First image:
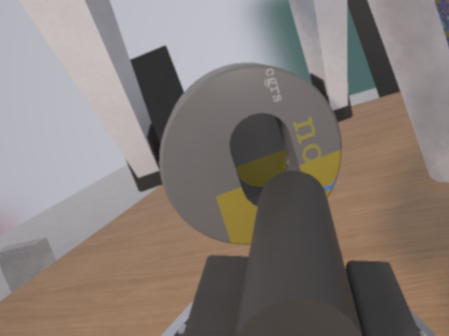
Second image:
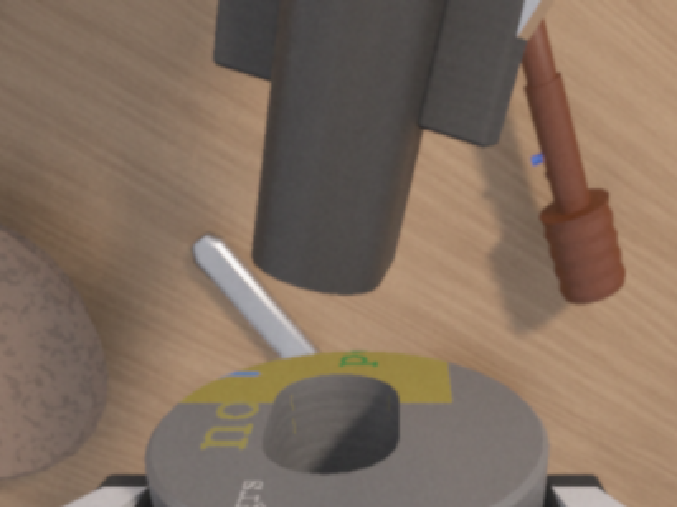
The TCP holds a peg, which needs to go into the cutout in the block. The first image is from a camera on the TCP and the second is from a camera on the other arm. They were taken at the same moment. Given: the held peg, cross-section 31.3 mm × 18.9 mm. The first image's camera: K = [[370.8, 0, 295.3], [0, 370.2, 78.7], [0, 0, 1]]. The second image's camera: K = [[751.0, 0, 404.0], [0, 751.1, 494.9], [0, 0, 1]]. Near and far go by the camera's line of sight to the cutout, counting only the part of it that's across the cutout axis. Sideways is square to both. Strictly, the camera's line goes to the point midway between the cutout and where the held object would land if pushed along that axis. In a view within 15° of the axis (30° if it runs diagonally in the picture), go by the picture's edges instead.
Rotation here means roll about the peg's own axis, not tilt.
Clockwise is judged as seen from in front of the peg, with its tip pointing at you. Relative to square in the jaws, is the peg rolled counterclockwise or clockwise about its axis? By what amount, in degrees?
Clockwise, 11°

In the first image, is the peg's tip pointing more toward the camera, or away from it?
Away
